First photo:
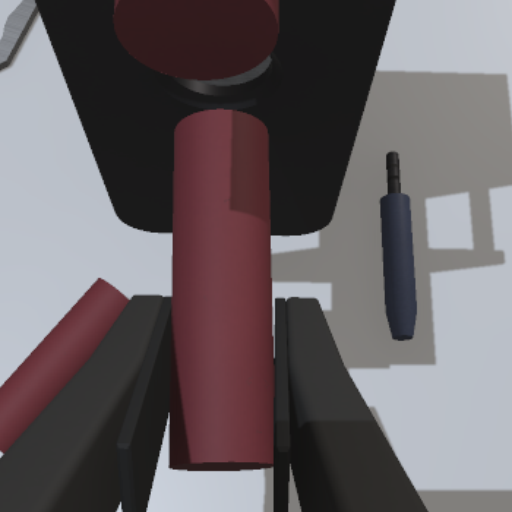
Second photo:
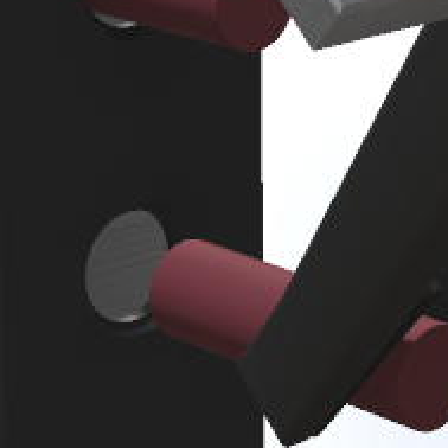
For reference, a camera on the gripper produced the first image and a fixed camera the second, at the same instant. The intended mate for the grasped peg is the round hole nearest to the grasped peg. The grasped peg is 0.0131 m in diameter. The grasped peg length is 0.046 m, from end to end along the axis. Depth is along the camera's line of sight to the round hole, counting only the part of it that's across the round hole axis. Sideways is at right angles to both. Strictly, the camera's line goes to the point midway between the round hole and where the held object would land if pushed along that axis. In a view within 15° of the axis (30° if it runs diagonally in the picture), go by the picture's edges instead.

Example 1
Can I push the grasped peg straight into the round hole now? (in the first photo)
Yes. It's lined up and straight, so slide it straight in.
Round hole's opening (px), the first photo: (218, 74)
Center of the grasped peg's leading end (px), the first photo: (221, 135)
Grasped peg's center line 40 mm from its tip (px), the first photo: (222, 420)
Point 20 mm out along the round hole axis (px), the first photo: (214, 201)
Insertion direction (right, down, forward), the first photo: [0.01, -0.95, 0.30]
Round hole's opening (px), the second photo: (138, 268)
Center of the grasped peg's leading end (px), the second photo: (186, 287)
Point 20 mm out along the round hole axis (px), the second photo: (233, 304)
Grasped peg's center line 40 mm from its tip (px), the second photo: (401, 366)
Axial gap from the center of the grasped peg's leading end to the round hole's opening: 9.6 mm
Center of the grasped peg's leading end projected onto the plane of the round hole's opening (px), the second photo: (142, 271)
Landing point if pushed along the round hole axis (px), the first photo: (223, 76)
